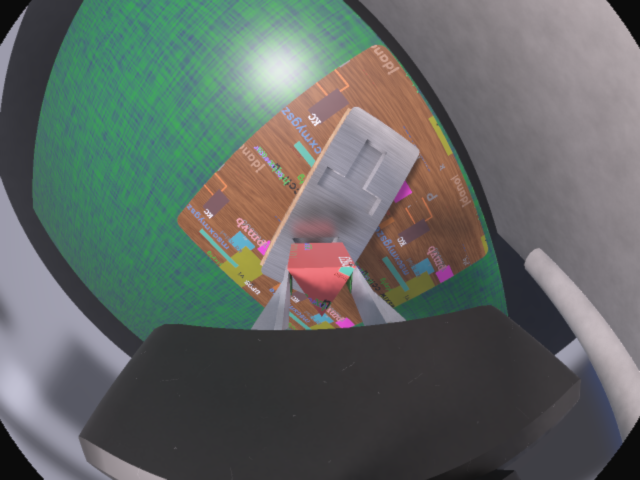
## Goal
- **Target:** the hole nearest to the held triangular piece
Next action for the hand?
It's lined up and straight, so guide it straight in.

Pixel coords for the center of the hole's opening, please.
[315, 250]

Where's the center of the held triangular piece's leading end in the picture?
[317, 256]

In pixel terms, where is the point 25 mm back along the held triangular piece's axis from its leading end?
[319, 268]

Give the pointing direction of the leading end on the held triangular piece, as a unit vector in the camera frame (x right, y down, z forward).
[-0.07, -0.24, 0.97]

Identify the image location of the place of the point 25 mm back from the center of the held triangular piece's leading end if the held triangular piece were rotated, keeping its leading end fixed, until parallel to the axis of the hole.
[319, 268]

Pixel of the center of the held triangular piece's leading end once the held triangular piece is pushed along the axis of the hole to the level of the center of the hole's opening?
[315, 250]
